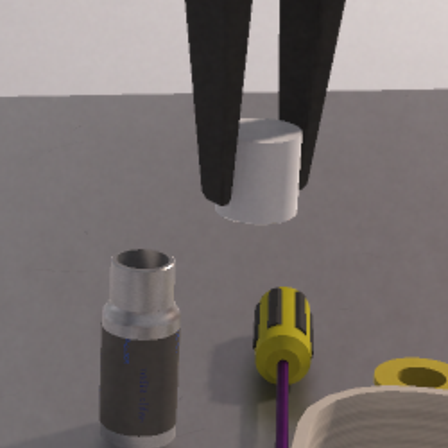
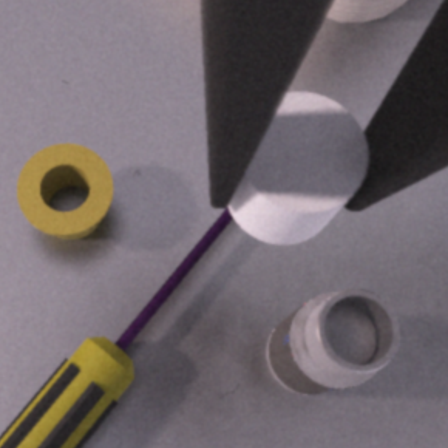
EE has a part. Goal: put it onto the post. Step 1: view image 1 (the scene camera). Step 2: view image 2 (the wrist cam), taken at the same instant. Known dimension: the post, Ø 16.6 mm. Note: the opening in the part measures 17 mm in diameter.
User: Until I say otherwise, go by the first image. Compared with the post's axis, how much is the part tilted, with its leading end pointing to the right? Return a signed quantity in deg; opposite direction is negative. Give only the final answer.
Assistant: 0

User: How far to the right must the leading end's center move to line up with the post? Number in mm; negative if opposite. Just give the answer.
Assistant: -27.8

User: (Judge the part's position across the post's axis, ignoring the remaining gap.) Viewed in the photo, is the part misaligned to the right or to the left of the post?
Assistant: Right

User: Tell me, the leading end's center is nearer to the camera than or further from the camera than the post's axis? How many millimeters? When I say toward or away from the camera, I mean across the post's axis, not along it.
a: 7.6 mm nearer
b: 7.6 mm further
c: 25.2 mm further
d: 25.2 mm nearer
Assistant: a
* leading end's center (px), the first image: [255, 210]
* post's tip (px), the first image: [143, 259]
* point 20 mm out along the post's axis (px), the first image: [145, 186]
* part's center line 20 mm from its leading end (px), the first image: [260, 133]
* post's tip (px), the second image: [358, 329]
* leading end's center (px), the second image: [279, 191]
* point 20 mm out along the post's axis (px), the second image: [391, 314]
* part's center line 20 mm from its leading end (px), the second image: [302, 152]
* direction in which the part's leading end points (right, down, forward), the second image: [-0.01, 0.32, 0.95]
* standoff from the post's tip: 17.4 mm
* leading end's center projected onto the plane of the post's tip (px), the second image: [264, 217]
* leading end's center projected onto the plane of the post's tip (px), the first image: [251, 275]
